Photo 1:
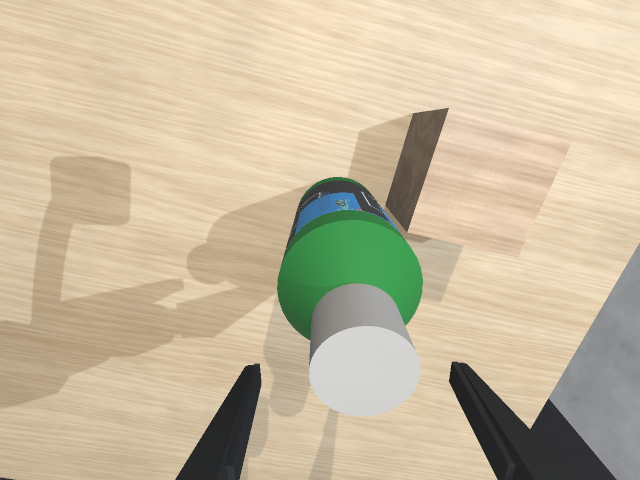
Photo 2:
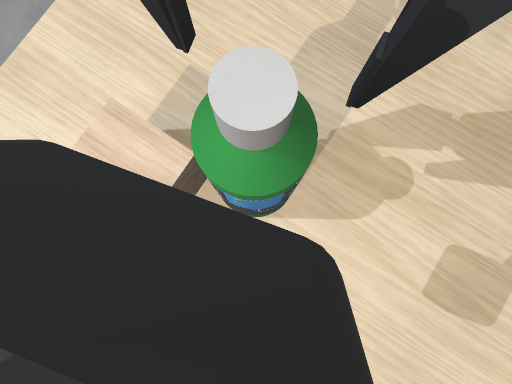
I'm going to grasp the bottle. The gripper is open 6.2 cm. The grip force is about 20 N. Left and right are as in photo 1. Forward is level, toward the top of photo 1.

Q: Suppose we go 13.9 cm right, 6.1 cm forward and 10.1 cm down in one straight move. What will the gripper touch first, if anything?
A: The bottle
